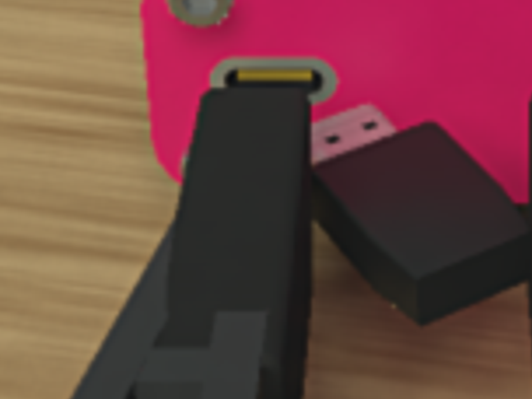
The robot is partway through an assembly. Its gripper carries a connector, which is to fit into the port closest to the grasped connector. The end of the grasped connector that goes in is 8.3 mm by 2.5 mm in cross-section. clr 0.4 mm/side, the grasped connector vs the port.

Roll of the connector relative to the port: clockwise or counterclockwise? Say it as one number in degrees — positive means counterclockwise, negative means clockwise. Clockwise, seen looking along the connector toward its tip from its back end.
0
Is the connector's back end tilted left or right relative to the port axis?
right
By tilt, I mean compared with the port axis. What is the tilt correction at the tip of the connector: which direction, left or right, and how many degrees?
Right, 29°
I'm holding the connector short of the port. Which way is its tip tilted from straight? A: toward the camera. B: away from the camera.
B
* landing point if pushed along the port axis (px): (335, 100)
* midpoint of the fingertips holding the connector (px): (419, 191)
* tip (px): (334, 126)
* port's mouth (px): (273, 80)
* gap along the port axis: 3.3 mm
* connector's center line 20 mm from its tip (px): (450, 249)
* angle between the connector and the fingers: 30°
